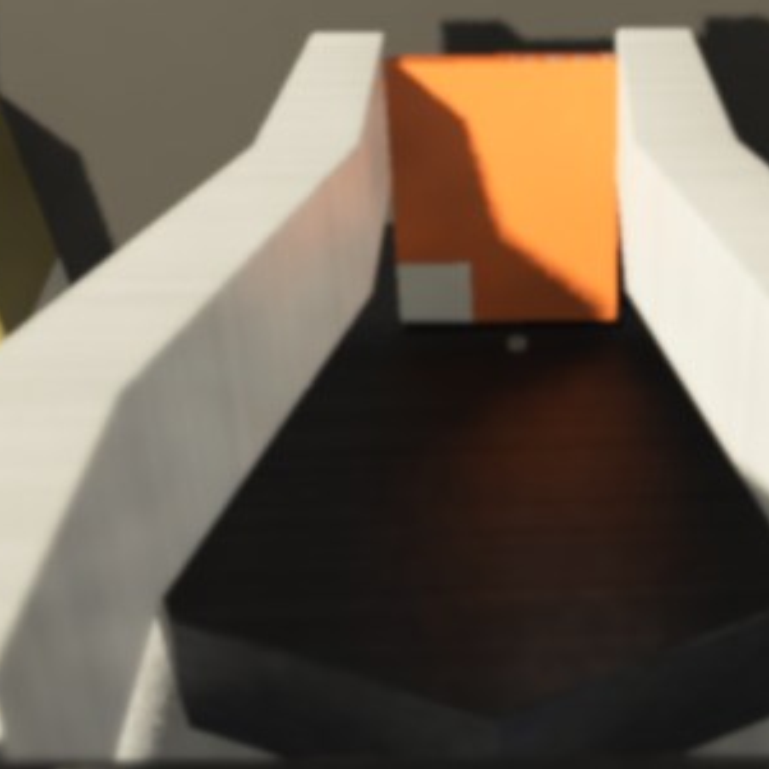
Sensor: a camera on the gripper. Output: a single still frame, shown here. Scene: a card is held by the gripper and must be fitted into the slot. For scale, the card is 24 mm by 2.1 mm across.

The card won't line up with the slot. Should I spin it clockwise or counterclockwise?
Spin it 2° counterclockwise.
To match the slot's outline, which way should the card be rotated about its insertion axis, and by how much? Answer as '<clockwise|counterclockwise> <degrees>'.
counterclockwise 2
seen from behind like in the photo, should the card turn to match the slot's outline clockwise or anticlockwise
anticlockwise
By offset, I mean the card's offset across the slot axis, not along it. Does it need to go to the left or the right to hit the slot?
right
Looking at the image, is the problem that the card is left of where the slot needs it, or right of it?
It's left of it.
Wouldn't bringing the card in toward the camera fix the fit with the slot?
No
